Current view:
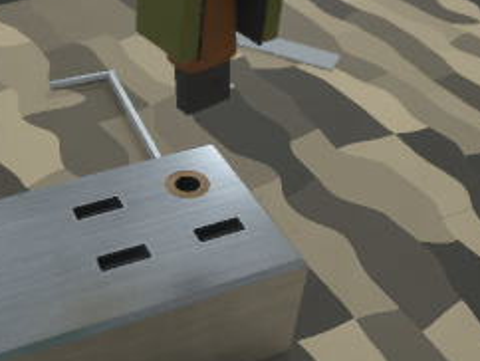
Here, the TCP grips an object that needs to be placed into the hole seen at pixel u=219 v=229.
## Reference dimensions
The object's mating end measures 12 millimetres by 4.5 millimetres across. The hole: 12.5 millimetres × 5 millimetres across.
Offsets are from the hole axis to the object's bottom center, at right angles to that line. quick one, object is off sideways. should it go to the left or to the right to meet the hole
to the right
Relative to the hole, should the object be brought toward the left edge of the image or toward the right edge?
It should be brought toward the right edge.
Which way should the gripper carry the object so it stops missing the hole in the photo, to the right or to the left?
It should carry it to the right.
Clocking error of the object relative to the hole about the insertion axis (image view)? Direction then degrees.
CCW 11 deg
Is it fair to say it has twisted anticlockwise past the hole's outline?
Yes
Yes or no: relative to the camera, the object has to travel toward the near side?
Yes
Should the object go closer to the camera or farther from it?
Closer
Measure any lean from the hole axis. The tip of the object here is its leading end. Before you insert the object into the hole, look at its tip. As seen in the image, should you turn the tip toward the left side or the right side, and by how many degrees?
The left side, 4 degrees
